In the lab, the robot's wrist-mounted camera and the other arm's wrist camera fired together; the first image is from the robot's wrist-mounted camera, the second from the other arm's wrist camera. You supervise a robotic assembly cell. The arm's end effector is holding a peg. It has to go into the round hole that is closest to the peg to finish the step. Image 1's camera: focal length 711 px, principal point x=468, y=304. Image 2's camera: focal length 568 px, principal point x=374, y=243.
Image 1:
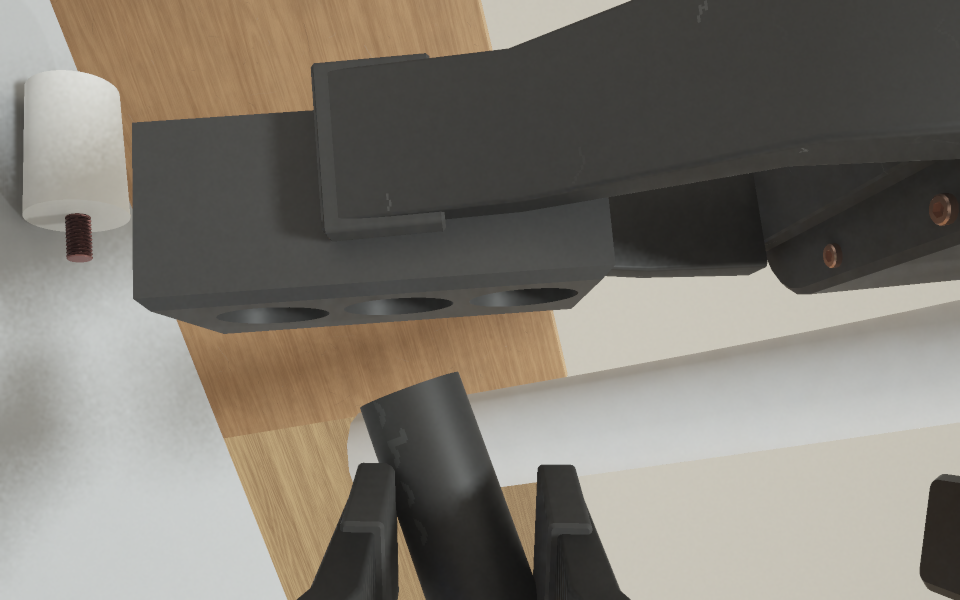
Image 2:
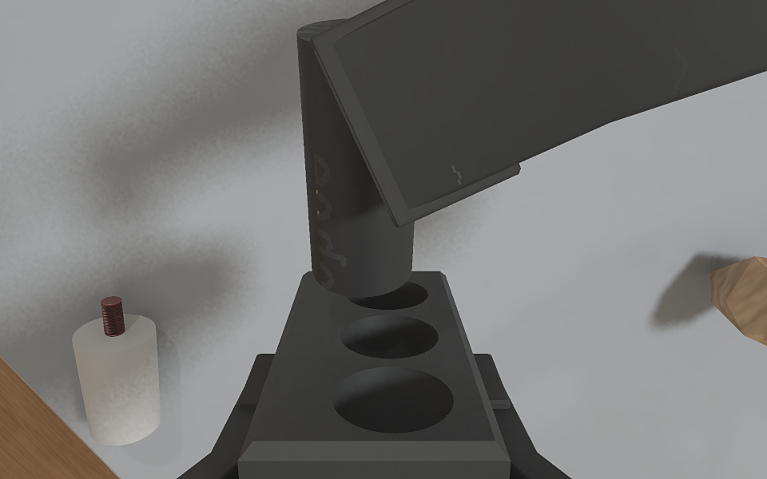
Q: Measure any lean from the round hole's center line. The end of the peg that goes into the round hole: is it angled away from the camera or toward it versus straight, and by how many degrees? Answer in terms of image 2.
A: Away from the camera, 16°

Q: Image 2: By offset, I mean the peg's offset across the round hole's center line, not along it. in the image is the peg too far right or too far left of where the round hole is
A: too far left

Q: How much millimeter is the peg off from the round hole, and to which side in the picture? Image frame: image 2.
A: 5 mm to the left

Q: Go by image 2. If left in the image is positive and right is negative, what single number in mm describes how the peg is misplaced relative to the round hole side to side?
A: +5 mm
